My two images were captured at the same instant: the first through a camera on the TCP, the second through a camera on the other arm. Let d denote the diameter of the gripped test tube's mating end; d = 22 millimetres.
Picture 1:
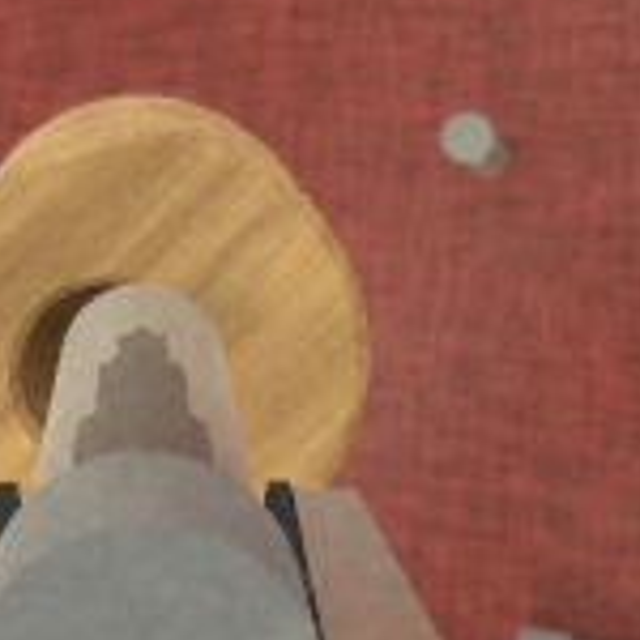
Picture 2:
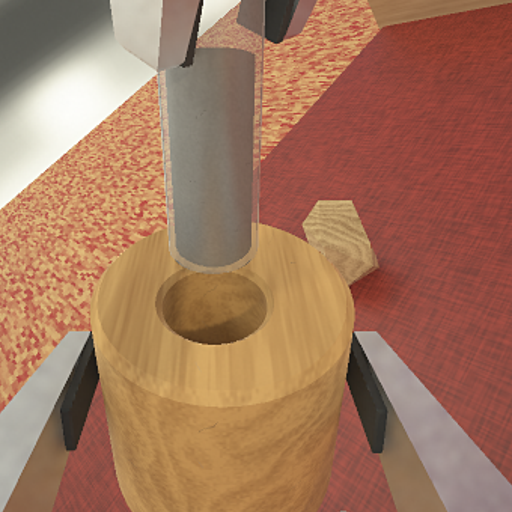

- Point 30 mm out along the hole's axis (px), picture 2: [212, 192]
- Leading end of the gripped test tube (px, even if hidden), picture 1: [141, 362]
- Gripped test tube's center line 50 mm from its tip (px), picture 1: [142, 506]
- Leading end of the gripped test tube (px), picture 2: [213, 248]
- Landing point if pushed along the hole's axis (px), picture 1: [141, 342]

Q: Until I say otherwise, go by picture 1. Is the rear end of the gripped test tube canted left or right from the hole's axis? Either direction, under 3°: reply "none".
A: none

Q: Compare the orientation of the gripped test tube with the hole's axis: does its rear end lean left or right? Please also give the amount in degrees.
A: 0°
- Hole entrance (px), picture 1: [108, 376]
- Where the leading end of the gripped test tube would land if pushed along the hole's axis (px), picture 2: [214, 280]
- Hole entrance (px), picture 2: [214, 298]
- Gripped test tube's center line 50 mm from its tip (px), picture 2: [209, 45]
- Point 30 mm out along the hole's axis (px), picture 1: [102, 448]

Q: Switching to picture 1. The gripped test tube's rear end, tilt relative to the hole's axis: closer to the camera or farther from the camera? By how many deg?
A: 0°

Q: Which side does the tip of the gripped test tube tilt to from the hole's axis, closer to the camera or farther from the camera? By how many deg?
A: 0°
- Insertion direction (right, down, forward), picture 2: [0.02, 0.90, 0.44]

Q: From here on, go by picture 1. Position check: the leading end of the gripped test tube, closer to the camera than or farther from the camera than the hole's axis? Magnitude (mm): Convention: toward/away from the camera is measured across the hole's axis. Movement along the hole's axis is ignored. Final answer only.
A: Closer, 5 mm

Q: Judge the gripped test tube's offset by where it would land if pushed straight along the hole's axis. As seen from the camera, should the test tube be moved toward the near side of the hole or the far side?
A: far

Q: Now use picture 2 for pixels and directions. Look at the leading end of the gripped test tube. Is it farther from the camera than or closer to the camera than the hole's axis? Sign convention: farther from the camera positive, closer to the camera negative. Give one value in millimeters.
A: 7
